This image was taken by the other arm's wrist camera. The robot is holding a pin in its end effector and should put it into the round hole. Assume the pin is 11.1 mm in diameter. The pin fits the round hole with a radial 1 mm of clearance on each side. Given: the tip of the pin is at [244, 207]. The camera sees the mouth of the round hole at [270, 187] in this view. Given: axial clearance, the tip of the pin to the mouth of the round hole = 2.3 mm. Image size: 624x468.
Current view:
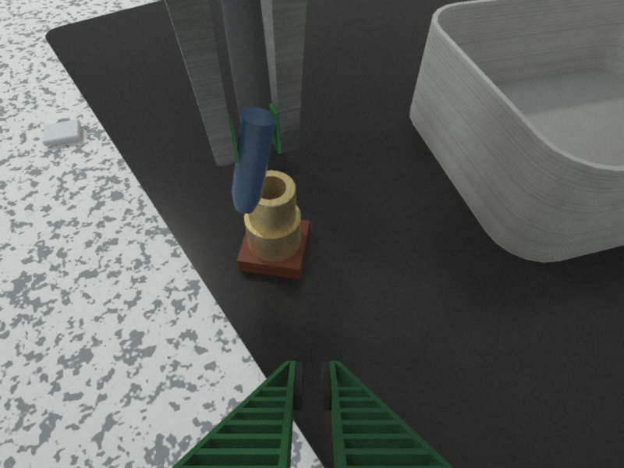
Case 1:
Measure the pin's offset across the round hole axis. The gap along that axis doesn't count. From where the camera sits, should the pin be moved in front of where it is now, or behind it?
behind
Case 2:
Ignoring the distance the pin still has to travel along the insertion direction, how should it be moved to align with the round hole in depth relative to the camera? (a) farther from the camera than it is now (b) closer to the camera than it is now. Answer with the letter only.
a
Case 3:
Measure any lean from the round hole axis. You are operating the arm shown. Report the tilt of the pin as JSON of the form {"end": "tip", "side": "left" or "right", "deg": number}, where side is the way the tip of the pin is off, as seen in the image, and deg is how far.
{"end": "tip", "side": "left", "deg": 13}
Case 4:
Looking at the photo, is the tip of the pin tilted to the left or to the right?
To the left.
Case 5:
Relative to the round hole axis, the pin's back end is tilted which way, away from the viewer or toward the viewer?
Away
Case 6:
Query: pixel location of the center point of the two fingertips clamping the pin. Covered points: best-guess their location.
[256, 153]
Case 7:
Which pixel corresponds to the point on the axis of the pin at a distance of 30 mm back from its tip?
[255, 137]
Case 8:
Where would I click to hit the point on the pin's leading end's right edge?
[255, 207]
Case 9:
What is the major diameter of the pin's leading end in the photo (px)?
21 px
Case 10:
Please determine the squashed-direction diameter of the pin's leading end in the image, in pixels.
13 px
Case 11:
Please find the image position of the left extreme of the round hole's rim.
[253, 189]
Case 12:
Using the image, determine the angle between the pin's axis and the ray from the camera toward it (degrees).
50°
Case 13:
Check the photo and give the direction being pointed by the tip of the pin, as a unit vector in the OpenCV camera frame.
[-0.23, 0.71, 0.67]
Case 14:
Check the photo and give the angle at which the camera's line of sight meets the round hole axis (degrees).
45°
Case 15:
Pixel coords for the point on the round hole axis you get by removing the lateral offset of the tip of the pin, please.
[269, 183]
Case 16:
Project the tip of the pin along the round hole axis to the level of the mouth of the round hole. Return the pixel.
[245, 211]
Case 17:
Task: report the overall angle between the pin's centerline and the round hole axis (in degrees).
15°
